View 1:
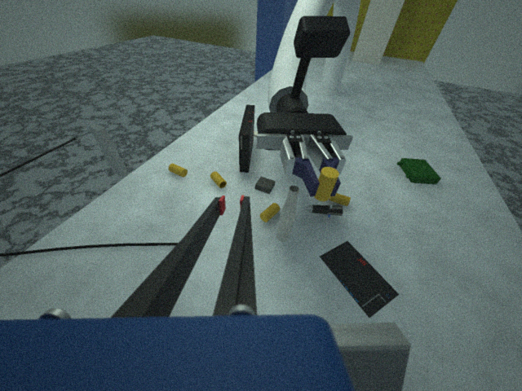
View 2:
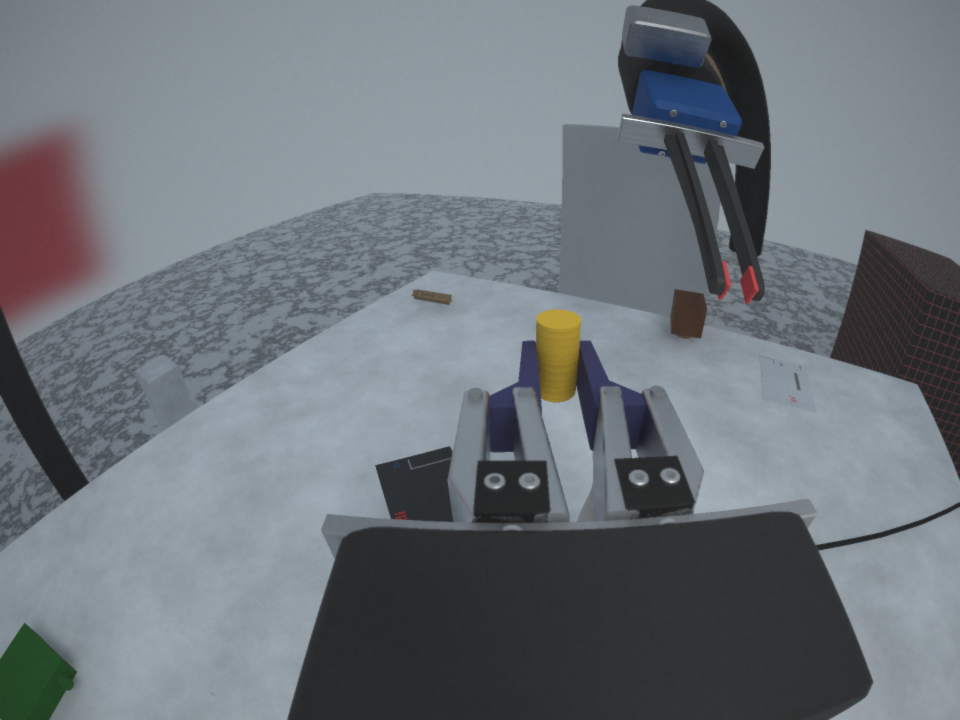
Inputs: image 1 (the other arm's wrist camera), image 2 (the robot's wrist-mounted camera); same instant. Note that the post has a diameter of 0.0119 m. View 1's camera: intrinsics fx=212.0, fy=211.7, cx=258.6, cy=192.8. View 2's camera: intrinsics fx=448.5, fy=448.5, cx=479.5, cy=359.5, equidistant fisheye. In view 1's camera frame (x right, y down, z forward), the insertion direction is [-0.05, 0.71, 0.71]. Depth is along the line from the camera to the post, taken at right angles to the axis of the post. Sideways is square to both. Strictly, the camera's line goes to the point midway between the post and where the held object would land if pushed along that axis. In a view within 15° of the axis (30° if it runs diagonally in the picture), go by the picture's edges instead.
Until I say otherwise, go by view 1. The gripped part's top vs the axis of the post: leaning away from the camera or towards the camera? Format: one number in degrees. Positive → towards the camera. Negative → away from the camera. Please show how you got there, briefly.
Bottom at [321, 195]
30 mm back along its center line: [329, 173]
If it were straight, that would be at [329, 173]
The difference has a component of 0.1 px away from the camera
At about 0.65 px/mm, that's 0.1 / 0.65 = 0.2 mm
Its top leans asin(0.2 / 30) = 0° that way
=> 0
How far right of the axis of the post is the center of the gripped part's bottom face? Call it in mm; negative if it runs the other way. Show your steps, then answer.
Bottom at [321, 195], post at [294, 188]
Gap along the axis ≈ 12.9 mm
Pushed straight on, it lands at [317, 204]
Its miss has a component of 27.3 px right
Scale that way ≈ 0.92 px/mm
Offset = 27.3 / 0.92 = 29.7 mm
=> 29.7
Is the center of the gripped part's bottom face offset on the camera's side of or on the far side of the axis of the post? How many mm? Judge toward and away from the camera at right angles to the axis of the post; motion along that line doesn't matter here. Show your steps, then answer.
View 1: bottom at [321, 195], post at [294, 188]
View 2: bottom at [555, 390], post at [613, 457]
Let g be the gap along the axis, d the offset away from view 1's camera, and s the offset to the right in view 1
s ≈ 29.6 mm
In view 1 it looks -1.2 mm out along the axis: 0.74 g + 0.67 d - 0.05 s = -1.2
In view 2 it looks 21.1 mm out along the axis: 0.74 g - 0.66 d + 0.08 s = 21.1
Solving: g = 12.9 mm, d = -13.9 mm
=> Camera's side, 13.9 mm
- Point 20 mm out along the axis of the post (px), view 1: [297, 175]
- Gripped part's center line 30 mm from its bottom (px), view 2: [558, 322]
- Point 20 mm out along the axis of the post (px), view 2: [622, 414]
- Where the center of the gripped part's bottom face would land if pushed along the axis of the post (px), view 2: [553, 416]
